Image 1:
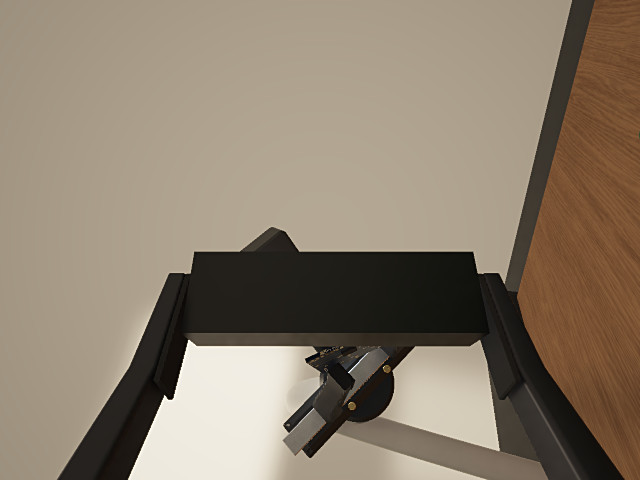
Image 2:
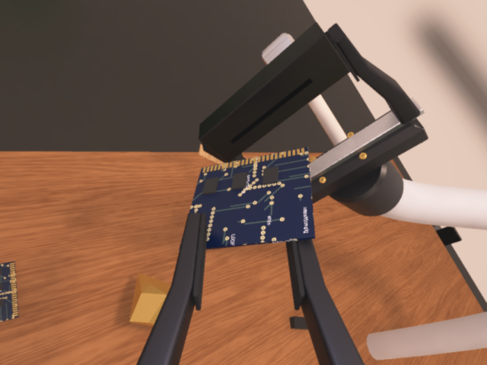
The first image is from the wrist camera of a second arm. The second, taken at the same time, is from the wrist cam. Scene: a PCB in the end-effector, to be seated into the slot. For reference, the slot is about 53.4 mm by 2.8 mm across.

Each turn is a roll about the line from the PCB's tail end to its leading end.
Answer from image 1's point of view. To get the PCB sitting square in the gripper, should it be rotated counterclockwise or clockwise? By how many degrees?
Counterclockwise, 21°
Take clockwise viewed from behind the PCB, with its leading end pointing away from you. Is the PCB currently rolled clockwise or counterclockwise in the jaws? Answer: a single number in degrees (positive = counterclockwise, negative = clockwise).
+21
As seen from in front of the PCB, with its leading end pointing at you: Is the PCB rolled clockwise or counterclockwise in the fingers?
Clockwise
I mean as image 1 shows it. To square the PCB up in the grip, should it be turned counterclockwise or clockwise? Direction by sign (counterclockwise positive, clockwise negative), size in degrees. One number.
+21
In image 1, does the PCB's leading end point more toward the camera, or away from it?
Toward
